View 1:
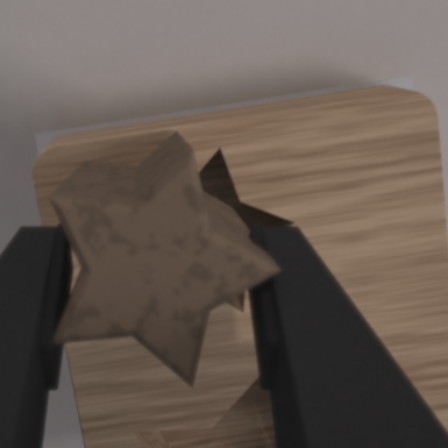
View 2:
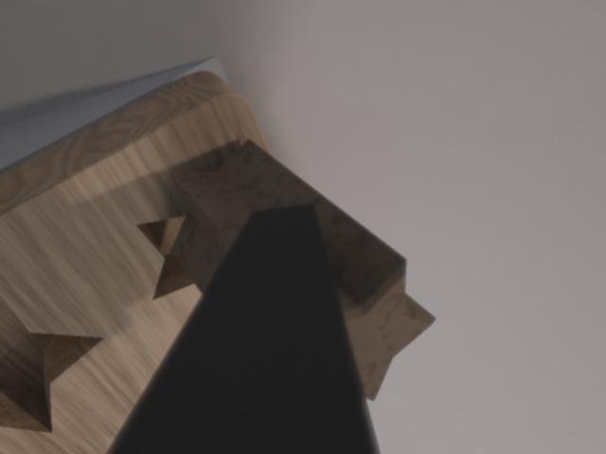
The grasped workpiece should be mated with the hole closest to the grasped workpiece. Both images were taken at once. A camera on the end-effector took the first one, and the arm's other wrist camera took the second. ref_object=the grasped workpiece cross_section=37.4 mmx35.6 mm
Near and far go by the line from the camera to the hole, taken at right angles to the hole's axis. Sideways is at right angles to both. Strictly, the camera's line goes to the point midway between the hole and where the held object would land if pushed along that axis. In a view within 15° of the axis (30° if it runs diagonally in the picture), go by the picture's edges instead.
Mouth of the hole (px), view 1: [204, 236]
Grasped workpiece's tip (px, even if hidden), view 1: [151, 207]
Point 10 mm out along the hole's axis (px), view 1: [206, 248]
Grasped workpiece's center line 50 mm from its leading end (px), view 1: [152, 250]
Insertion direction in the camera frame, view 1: [0.00, -0.19, 0.98]
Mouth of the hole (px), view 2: [207, 246]
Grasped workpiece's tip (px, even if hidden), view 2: [222, 202]
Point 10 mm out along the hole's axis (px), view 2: [218, 264]
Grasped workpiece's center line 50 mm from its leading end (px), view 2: [323, 302]
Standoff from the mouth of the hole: 1.8 mm
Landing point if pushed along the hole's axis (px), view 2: [220, 199]
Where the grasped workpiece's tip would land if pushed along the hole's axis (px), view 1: [151, 205]

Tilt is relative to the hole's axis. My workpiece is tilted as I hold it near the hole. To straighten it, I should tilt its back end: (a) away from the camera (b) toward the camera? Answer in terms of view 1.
a

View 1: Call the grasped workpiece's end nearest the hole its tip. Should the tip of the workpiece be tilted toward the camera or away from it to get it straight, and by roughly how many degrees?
Toward the camera, 5.2°

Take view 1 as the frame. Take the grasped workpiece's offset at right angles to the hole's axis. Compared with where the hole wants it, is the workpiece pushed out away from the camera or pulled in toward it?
Pulled in

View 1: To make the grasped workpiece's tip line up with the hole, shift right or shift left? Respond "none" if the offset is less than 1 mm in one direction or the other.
Right

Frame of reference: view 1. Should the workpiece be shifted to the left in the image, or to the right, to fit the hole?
It should be shifted to the right.

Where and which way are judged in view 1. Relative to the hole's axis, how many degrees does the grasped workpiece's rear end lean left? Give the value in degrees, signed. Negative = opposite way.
-1.3

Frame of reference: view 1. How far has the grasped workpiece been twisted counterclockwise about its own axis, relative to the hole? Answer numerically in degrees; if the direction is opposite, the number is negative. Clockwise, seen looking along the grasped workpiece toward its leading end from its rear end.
-8.8
